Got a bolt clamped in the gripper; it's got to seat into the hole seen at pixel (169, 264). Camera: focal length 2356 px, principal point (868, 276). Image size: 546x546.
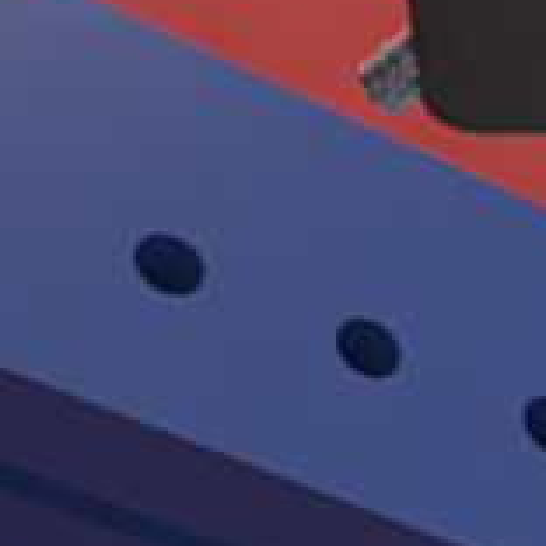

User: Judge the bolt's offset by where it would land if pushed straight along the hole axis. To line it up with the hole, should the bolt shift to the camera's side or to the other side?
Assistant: the other side

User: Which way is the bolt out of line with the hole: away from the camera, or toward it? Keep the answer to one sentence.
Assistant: It is out of line toward the camera.

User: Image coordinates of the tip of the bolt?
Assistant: (382, 86)

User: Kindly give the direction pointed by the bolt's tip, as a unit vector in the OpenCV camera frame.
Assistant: [-0.72, 0.42, 0.54]

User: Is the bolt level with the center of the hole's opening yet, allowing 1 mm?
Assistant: No

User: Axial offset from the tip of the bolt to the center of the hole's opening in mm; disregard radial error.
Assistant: 23.3 mm

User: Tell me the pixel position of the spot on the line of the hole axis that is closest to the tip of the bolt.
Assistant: (355, 4)

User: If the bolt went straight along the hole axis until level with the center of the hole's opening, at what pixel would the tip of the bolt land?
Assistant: (190, 341)
